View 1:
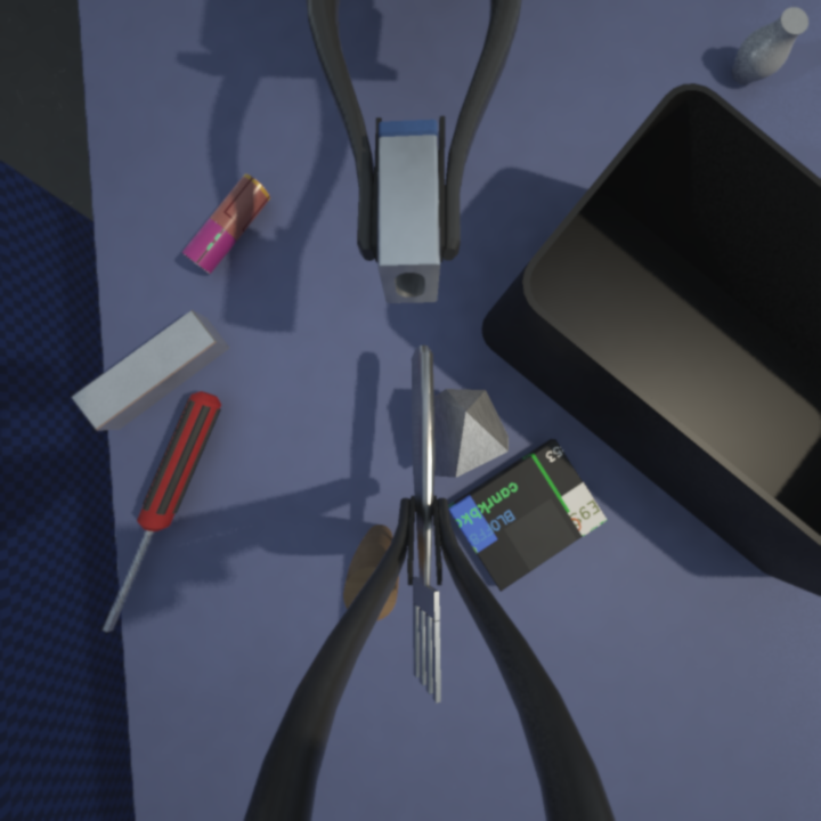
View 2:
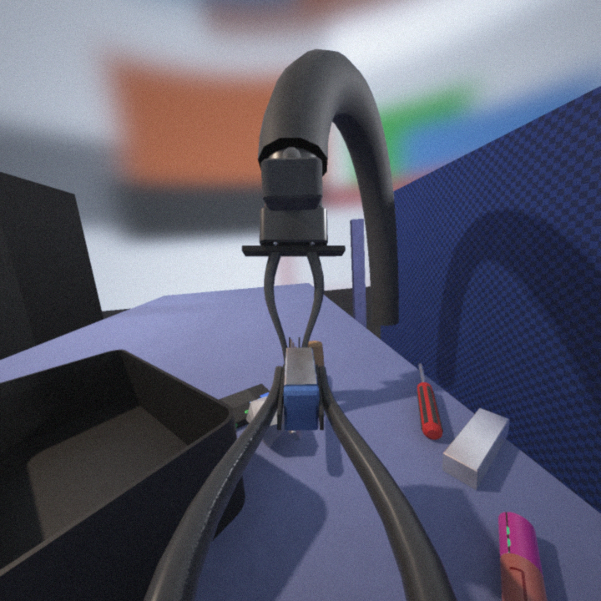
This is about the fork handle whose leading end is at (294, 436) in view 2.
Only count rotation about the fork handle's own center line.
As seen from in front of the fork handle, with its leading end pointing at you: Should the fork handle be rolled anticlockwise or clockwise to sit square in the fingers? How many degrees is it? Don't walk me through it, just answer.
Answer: Clockwise, 28.1°
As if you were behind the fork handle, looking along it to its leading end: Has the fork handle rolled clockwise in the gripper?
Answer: Yes
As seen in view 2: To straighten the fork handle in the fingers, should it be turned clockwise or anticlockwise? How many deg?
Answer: Clockwise, 28.1°
